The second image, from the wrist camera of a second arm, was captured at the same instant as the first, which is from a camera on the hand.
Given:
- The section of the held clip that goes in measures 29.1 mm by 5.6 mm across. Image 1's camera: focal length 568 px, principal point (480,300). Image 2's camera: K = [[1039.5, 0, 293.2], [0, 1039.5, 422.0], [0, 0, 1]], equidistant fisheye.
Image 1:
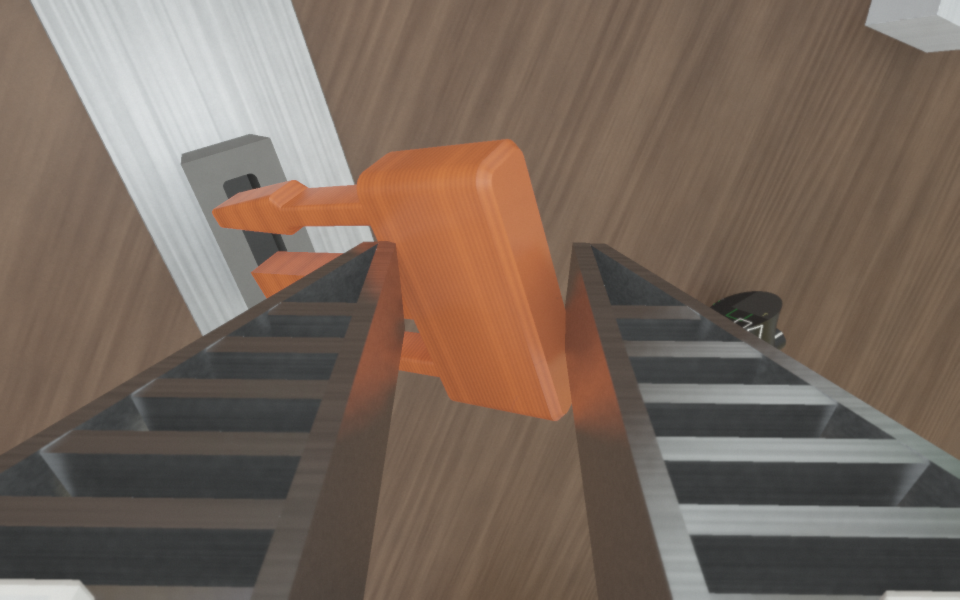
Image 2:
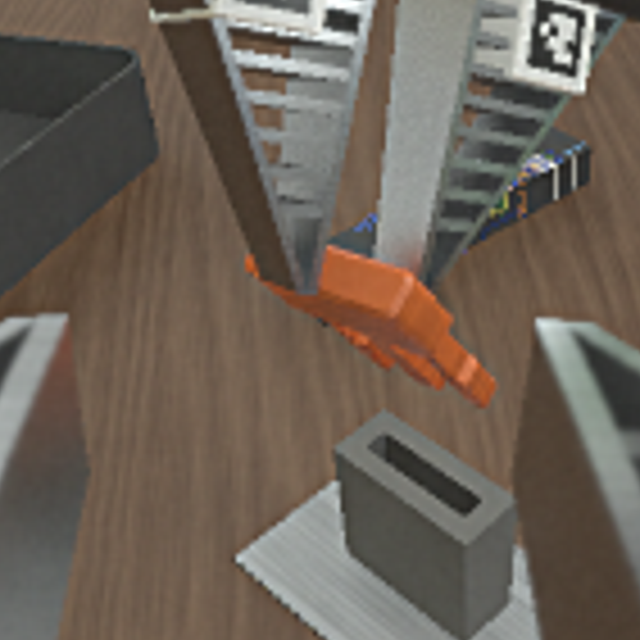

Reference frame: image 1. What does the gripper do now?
Swing the held clip's tail end 30° left and 6° down in the image, pivoting on its tip. Roll it 8° clockwise, as seen from its tail end. Shift the held clip 3.0 mm right and 1.8 mm down in the image. Then slide it straight in.
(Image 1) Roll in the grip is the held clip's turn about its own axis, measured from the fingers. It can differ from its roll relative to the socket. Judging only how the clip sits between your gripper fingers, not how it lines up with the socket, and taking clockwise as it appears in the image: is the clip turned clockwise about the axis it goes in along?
No
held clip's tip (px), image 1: (271,277)
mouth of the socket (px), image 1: (269,249)
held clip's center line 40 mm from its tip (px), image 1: (495,292)
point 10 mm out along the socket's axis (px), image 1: (276,260)
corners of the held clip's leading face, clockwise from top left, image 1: (210,210), (240,191), (321,332), (299,354)
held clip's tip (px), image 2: (436,375)
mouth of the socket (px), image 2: (423,473)
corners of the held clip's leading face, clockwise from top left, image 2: (390,342), (497,384), (484,410), (377,366)
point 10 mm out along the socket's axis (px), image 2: (421,441)
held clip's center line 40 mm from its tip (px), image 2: (339,285)
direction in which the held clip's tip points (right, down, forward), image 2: [0.51, 0.33, 0.80]
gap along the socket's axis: 29.1 mm
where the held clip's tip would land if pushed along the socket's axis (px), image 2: (438,472)
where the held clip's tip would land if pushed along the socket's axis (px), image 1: (252,242)
